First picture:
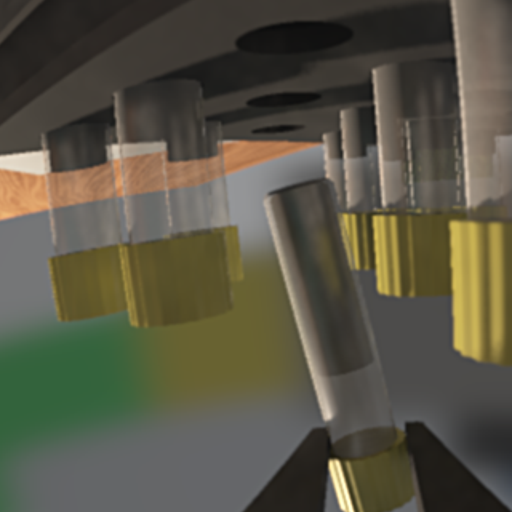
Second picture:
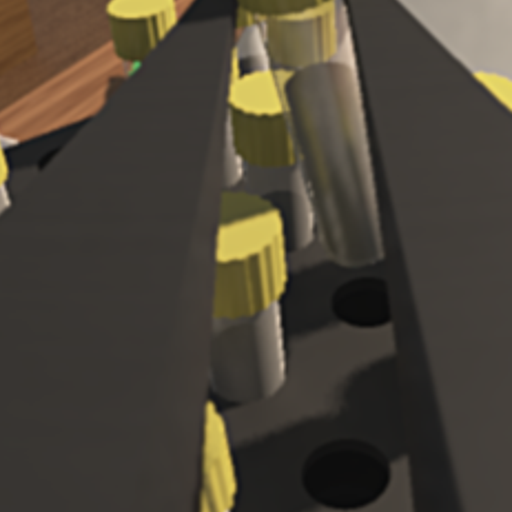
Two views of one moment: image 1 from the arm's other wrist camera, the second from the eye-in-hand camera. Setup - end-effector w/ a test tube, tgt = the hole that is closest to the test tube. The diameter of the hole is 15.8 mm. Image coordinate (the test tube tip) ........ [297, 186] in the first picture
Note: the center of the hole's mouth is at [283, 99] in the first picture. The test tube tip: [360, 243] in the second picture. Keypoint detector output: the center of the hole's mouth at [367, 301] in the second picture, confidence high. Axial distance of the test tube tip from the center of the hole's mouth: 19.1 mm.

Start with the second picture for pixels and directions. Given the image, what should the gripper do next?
Tilt the test tube's back end 10° right and 3° farther from the camera, pivoting on its tip. Shift the test tube 1.4 mm right and 1.9 mm farther from the camera. Then slide it straight in.
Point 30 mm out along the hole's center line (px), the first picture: [295, 238]
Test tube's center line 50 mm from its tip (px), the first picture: [356, 410]
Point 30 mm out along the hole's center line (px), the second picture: [367, 195]
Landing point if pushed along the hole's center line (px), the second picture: [360, 308]
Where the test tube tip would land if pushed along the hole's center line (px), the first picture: [290, 97]
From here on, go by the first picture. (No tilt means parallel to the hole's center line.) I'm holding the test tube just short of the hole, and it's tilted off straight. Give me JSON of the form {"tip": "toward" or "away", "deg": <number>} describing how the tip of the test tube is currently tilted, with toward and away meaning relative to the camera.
{"tip": "away", "deg": 3}
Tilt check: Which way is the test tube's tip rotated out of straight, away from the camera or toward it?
The tip is rotated 3° away from the camera.
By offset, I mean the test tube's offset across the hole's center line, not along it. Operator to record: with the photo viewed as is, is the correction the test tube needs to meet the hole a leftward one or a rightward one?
Leftward
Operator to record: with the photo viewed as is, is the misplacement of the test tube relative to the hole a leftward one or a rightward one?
Rightward
